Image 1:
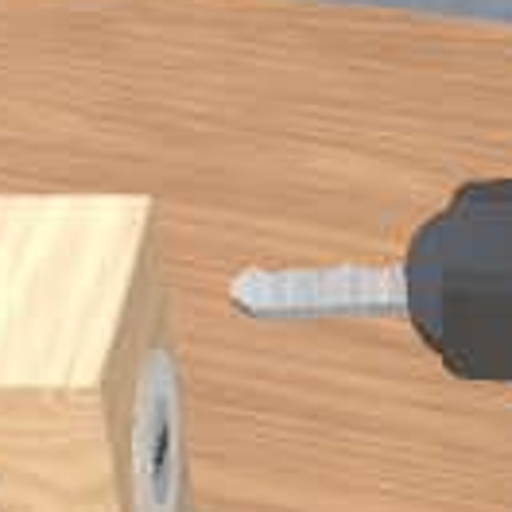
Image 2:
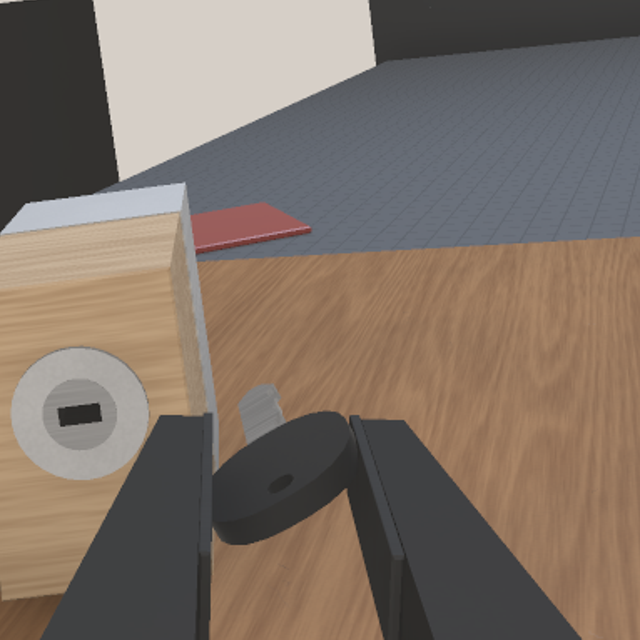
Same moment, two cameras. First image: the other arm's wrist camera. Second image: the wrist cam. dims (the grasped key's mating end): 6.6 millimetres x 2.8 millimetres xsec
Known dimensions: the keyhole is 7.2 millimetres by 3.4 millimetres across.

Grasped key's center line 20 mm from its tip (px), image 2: (270, 439)
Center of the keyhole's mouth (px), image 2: (79, 414)
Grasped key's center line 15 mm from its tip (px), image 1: (349, 288)
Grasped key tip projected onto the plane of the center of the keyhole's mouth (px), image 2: (257, 385)
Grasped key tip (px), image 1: (231, 294)
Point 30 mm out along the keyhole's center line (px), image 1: (420, 450)
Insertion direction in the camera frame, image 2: [0.00, -0.14, 0.99]
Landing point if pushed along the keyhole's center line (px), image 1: (195, 294)
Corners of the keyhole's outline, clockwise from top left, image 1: (164, 419), (167, 442), (158, 481), (154, 458)
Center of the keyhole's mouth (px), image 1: (161, 449)
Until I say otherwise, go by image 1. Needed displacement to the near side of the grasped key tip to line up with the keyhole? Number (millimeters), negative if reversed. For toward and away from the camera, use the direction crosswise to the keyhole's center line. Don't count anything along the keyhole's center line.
23.8
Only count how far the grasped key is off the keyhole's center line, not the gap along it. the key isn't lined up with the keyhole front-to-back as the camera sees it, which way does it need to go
forward, toward the camera
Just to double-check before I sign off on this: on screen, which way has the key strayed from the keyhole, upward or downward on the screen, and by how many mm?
Upward, 18.8 mm
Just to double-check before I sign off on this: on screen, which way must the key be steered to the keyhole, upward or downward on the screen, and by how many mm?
Downward, 18.8 mm
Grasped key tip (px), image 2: (257, 394)
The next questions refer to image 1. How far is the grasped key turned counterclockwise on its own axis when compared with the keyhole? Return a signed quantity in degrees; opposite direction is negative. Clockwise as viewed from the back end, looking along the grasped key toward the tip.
22
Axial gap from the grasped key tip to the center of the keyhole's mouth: 4.6 mm
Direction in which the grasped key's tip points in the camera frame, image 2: [-0.07, -0.12, 0.99]
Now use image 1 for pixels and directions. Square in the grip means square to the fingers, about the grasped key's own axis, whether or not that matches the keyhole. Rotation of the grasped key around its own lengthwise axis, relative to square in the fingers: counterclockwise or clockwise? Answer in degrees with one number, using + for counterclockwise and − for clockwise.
31
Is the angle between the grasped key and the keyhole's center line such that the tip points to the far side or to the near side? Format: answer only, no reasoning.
Near side
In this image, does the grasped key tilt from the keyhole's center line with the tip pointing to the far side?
No
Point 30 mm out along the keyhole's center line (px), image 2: (55, 490)
